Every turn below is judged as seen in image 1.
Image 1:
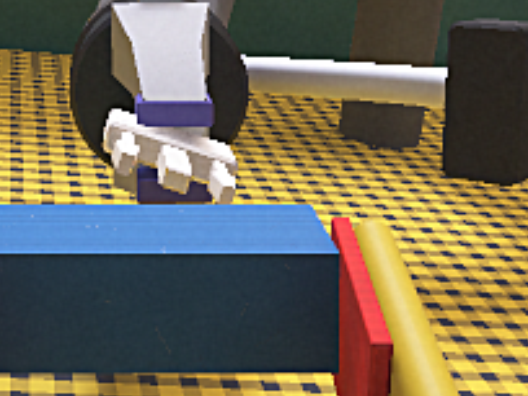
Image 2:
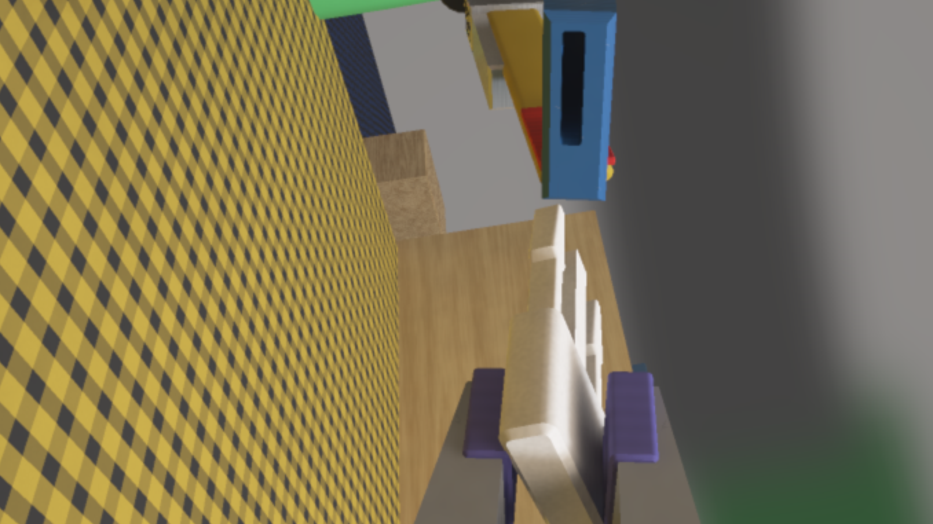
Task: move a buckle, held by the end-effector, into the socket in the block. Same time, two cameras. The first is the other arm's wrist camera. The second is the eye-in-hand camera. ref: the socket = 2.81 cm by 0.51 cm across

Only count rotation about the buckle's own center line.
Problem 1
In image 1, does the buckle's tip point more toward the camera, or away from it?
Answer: toward
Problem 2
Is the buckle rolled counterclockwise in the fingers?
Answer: no
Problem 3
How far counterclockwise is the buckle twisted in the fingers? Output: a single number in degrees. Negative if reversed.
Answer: -18
